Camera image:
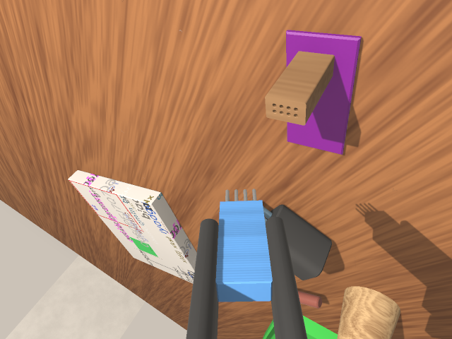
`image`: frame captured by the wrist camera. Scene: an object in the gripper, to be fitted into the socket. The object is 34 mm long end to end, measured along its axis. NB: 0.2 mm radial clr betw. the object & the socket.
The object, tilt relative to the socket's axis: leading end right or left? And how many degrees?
Left, 19°
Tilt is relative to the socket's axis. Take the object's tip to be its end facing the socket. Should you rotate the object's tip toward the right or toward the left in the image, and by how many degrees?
Toward the right, 19°
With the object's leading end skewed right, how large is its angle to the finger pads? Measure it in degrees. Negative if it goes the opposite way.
0
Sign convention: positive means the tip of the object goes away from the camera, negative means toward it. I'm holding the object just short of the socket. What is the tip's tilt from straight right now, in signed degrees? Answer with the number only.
28
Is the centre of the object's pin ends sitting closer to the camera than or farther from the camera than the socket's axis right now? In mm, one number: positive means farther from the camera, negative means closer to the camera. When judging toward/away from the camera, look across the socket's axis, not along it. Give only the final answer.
5
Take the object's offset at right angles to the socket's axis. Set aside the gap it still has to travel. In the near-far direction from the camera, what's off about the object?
It's too far from the camera.
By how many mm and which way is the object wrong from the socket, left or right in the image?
2 mm right
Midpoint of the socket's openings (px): (285, 110)
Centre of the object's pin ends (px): (240, 194)
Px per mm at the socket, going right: 3.0
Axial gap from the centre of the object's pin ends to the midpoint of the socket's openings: 34 mm
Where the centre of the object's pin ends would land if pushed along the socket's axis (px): (285, 122)
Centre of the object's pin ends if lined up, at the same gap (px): (238, 182)
